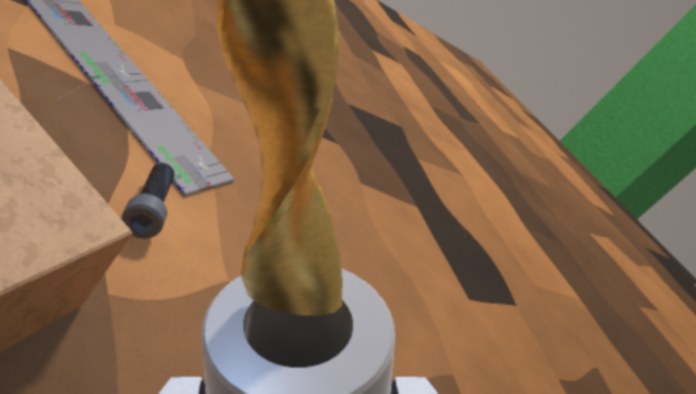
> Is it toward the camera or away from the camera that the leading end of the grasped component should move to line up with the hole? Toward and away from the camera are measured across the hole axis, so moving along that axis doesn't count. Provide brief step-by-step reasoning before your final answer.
Leading end at (293, 296), hole at (298, 321)
Gap along the axis ≈ 2.1 mm
Pushed straight in, it lands at (293, 312)
Its miss has a component of 9.5 px away from the camera
Scale that way ≈ 7.1 px/mm
Offset = 9.5 / 7.1 = 1.3 mm
Answer: Toward
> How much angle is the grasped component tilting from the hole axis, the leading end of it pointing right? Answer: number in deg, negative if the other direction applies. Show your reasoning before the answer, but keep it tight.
Leading end at (293, 296)
30 mm back along its center line: (277, 25)
If it were straight, that would be at (291, 25)
The difference has a component of 14.0 px left
At about 11.47 px/mm, that's 14.0 / 11.47 = 1.2 mm
Its back end leans asin(1.2 / 30) = 2° that way, so its leading end points right
Answer: 2
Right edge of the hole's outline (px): (353, 321)
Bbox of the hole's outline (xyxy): [243, 283, 353, 367]
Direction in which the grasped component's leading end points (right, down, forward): [0.04, 0.93, 0.36]
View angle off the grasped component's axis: 48°
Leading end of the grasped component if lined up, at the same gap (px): (298, 306)
